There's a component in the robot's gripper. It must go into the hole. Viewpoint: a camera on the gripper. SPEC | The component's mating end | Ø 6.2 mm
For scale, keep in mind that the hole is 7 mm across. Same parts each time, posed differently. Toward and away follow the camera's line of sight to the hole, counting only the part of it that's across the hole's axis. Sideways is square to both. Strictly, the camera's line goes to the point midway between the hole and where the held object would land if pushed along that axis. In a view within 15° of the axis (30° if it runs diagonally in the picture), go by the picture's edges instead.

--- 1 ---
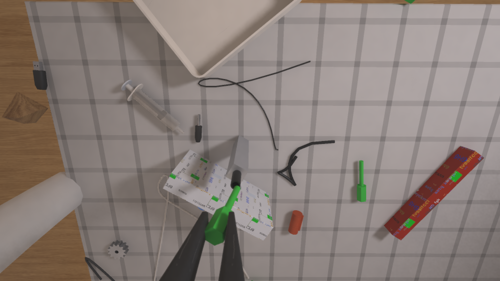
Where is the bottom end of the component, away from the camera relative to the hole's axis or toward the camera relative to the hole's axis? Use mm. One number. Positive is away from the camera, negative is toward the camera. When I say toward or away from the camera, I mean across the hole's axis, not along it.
3

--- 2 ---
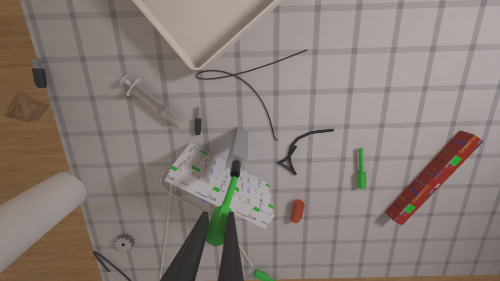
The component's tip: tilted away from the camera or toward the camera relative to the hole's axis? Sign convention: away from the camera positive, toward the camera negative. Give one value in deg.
-10
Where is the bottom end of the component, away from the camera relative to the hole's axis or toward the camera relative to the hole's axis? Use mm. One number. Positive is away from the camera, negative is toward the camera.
1

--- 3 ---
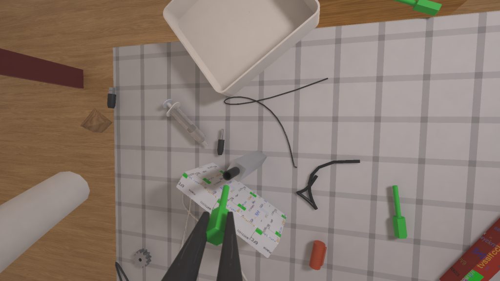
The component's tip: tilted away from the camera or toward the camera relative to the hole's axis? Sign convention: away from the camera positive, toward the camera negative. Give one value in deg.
6

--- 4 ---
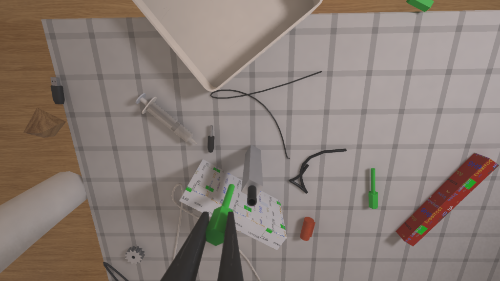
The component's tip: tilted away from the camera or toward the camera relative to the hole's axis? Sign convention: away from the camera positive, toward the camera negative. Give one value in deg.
0
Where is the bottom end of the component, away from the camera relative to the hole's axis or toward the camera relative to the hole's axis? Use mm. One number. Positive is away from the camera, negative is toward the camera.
-15

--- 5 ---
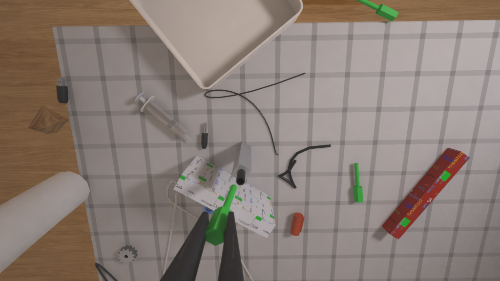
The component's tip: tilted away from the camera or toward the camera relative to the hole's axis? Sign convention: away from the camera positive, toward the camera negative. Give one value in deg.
-5
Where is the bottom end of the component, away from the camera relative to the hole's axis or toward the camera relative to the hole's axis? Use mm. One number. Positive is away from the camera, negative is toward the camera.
-4

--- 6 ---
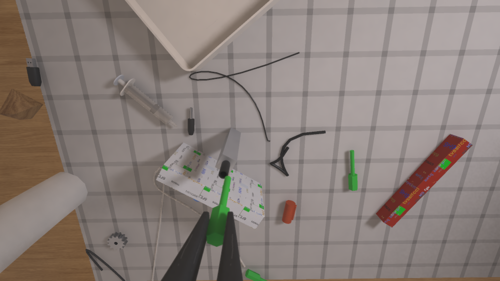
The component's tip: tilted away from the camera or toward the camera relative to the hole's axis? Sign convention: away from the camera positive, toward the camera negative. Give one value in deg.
-9
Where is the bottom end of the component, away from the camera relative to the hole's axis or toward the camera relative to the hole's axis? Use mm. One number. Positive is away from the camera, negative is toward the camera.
-2

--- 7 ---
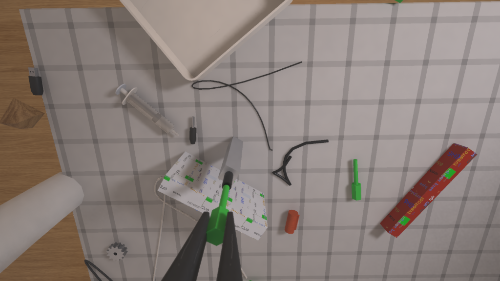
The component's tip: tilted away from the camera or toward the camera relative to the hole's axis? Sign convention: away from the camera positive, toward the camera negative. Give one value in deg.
0
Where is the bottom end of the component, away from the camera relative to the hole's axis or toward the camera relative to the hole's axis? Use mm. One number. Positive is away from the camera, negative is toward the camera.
0

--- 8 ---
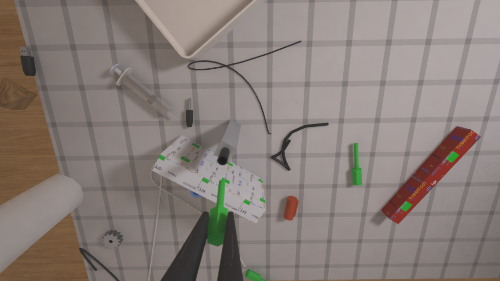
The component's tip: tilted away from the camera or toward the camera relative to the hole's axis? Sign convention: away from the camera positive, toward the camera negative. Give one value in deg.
-5
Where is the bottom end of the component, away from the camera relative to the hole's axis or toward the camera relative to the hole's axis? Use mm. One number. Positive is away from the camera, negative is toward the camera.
21
